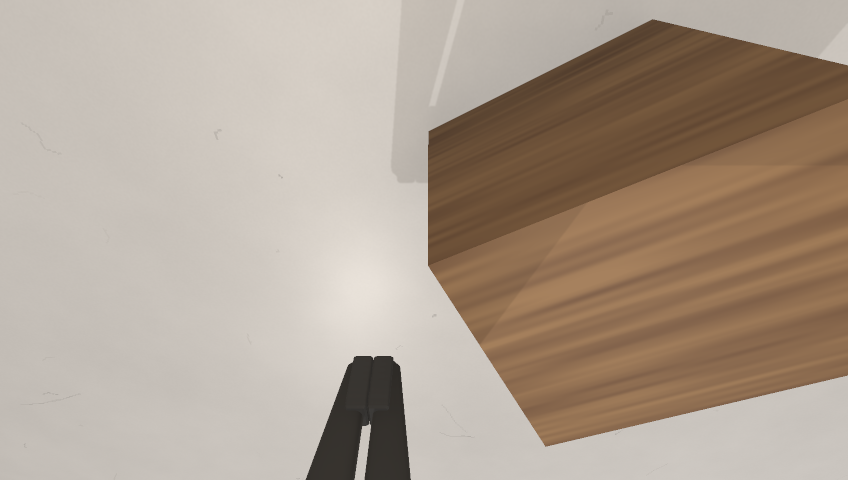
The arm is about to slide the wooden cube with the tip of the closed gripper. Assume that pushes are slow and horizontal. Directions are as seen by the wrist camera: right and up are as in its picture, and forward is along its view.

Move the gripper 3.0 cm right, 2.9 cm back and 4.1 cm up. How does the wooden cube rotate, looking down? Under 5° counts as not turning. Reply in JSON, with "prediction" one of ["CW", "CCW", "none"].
{"prediction": "CW"}

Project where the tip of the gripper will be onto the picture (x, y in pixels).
[501, 209]

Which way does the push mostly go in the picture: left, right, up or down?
up

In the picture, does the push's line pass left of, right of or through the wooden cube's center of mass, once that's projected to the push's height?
Left of it
